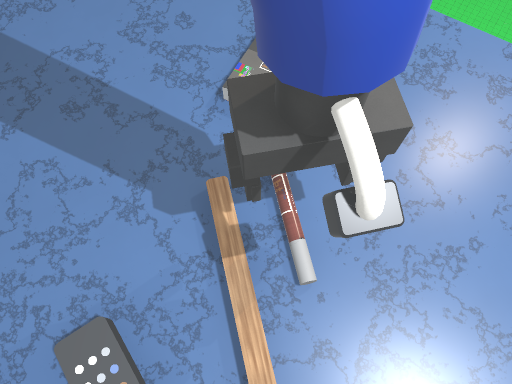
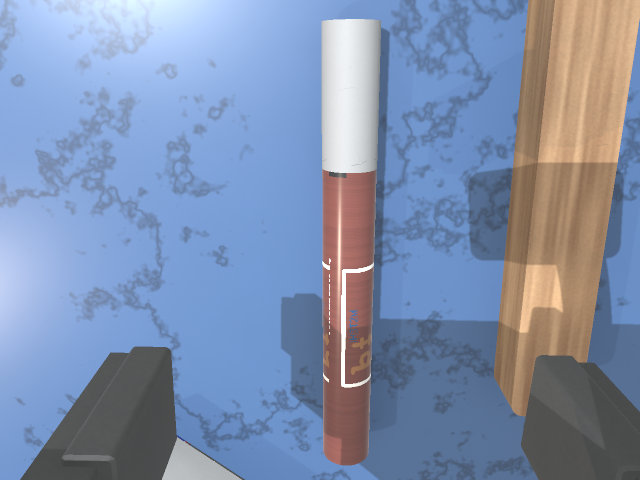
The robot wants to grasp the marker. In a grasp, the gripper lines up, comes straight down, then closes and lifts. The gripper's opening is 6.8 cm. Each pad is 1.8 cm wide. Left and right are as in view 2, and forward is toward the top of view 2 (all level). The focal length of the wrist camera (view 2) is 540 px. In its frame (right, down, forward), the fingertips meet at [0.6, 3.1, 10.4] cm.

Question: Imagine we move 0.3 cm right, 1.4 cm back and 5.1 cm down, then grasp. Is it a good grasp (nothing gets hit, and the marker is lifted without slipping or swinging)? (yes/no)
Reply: no

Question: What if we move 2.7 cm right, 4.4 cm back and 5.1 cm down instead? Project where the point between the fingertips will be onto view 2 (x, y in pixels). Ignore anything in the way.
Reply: [426, 421]

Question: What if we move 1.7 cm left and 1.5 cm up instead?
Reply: [255, 451]
